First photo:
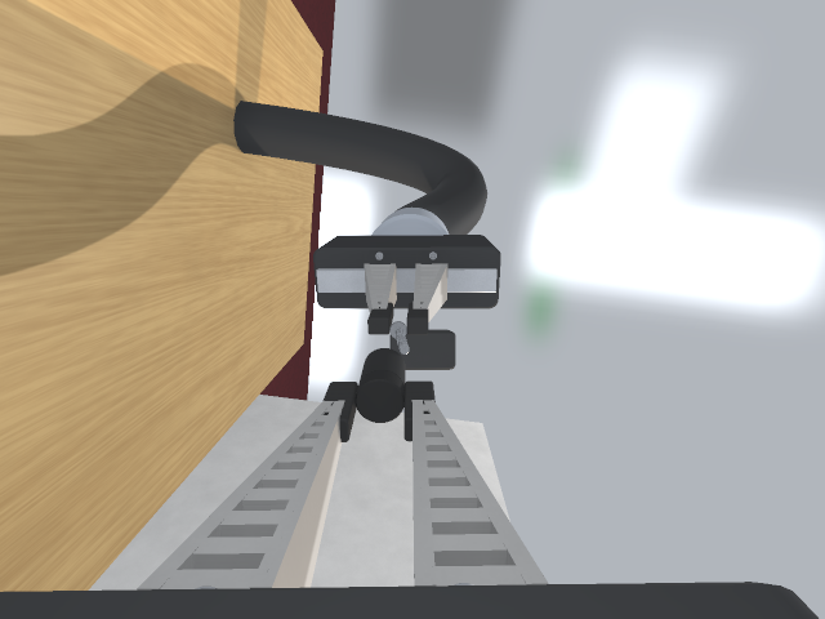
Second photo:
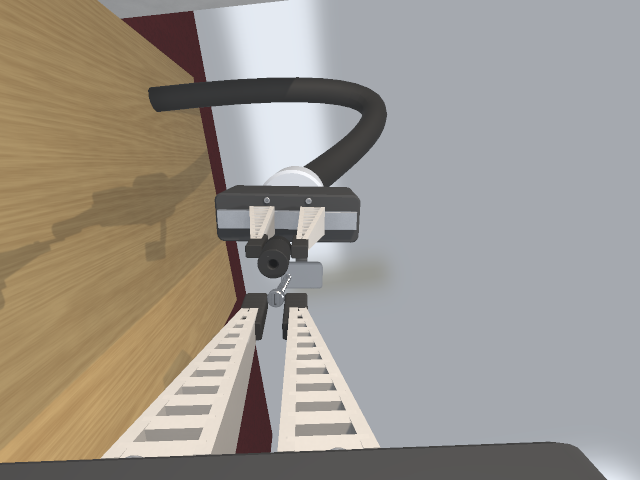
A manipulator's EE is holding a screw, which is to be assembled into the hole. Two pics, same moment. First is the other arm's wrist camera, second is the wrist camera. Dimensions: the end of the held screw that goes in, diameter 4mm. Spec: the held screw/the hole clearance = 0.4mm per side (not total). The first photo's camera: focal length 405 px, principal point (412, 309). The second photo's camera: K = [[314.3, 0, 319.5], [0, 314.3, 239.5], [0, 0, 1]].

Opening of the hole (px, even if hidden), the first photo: (384, 366)
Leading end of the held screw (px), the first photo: (404, 349)
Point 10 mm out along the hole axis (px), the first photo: (386, 356)
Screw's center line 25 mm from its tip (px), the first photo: (398, 331)
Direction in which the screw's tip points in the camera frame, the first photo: [0.12, 0.23, -0.97]
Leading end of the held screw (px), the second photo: (288, 277)
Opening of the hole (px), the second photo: (272, 264)
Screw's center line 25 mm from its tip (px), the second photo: (277, 295)
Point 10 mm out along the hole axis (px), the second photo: (270, 271)
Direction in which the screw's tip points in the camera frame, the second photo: [0.09, -0.22, 0.97]
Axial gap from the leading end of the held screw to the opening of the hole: 0.4 mm
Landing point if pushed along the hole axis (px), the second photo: (288, 276)
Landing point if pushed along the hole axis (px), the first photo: (404, 350)
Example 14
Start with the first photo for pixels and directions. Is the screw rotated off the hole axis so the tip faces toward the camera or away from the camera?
Toward
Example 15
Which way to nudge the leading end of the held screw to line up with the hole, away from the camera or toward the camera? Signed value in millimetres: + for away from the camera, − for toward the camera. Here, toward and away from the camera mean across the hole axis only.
+7.6
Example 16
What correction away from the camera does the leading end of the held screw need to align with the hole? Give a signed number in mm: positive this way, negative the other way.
+7.6
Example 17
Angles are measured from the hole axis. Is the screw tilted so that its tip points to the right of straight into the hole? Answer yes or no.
yes
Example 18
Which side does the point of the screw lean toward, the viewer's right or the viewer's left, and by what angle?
The viewer's right, 6°
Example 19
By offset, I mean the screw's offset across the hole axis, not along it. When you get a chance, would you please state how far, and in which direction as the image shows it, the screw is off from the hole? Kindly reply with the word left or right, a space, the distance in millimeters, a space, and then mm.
right 7.1 mm
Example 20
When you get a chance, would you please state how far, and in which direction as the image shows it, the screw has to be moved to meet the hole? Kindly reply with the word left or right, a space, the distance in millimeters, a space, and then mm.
left 7.1 mm
